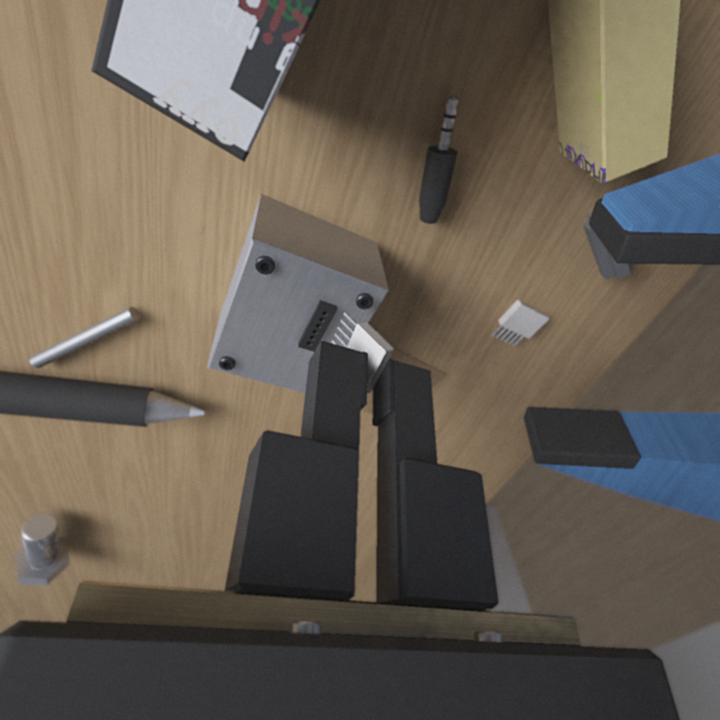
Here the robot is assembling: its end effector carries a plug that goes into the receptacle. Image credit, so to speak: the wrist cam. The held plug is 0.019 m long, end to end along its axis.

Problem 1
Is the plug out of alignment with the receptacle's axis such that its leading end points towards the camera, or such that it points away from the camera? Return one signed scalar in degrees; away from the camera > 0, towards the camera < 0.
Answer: -10
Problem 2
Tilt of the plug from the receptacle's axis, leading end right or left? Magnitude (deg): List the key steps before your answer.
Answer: Leading end at [337, 331]
10 mm back along its center line: [358, 352]
If it were straight, that would be at [339, 353]
The difference has a component of 19.5 px right
At about 3.61 px/mm, that's 19.5 / 3.61 = 5.4 mm
Its back end leans asin(5.4 / 10) = 33° that way, so its leading end points left
=> Left, 33 degrees
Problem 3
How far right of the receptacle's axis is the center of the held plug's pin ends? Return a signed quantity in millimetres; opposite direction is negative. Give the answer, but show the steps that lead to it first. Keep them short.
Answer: Leading end at [337, 331], receptacle at [317, 328]
Gap along the axis ≈ 7.7 mm
Pushed straight in, it lands at [336, 315]
Its miss has a component of 19.7 px right
Scale that way ≈ 3.27 px/mm
Offset = 19.7 / 3.27 = 6.0 mm
=> 6.0
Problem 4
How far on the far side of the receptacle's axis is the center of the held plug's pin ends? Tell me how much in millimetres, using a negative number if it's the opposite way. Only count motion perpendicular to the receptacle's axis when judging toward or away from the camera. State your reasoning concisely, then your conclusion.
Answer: Leading end at [337, 331], receptacle at [317, 328]
Gap along the axis ≈ 7.7 mm
Pushed straight in, it lands at [336, 315]
Its miss has a component of 12.6 px towards the camera
Scale that way ≈ 2.6 px/mm
Offset = 12.6 / 2.6 = 4.8 mm
=> -4.8
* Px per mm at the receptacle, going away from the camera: 2.5
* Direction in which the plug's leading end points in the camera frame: [-0.61, -0.64, 0.47]
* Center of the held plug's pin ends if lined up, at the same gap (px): [317, 344]
